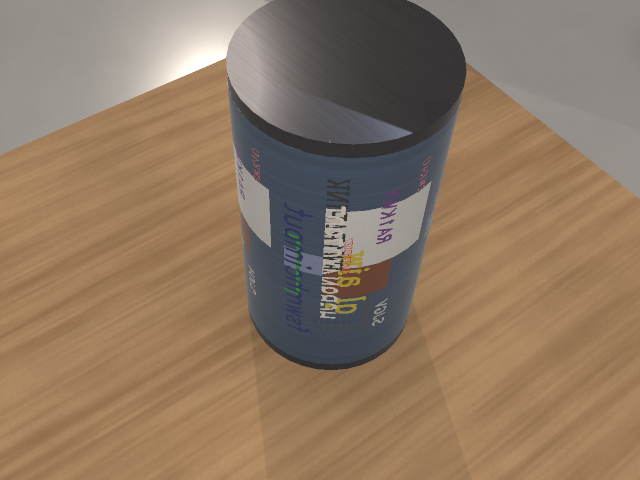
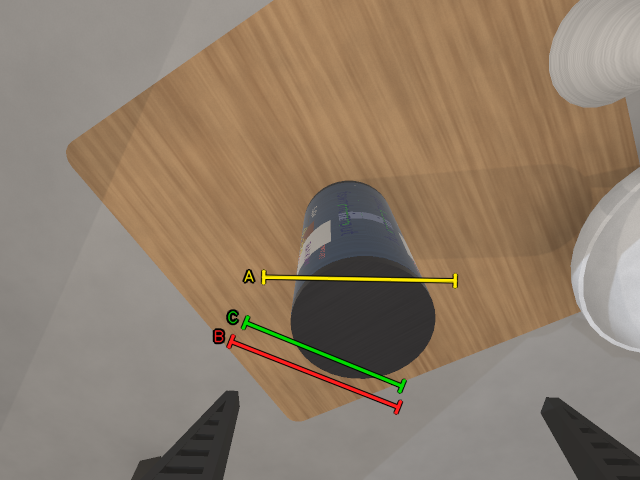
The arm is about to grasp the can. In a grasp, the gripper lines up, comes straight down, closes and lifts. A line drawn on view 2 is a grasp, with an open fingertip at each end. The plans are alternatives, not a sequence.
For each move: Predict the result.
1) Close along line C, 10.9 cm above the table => It slips out as the fingers close.
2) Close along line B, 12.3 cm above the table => The fingers miss it, and close on air.
